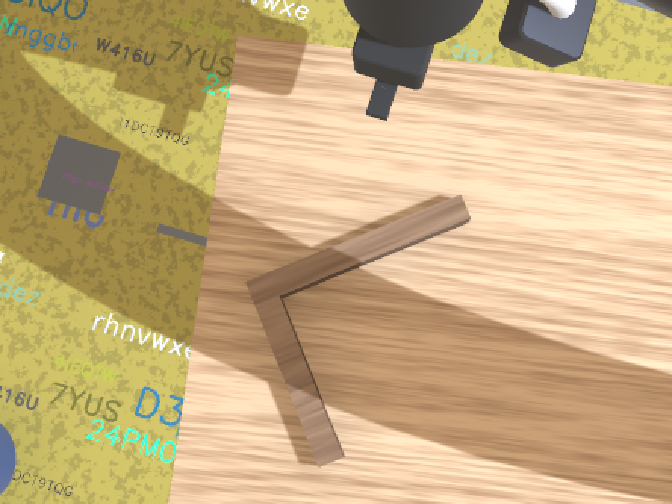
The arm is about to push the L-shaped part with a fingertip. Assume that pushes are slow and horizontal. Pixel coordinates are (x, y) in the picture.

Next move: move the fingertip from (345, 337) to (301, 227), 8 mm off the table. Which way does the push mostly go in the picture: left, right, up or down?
up

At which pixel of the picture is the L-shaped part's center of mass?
(334, 306)

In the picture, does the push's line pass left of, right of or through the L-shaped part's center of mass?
Through it

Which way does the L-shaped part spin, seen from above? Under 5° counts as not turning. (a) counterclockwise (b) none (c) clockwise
b
